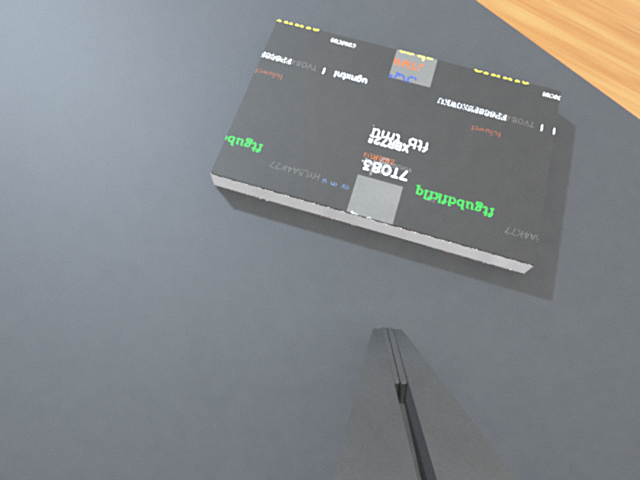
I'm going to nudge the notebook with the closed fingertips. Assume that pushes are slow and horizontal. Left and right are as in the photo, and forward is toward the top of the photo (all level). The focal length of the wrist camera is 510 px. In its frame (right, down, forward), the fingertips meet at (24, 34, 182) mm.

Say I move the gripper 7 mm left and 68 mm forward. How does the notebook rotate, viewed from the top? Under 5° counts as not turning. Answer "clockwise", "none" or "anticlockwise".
clockwise
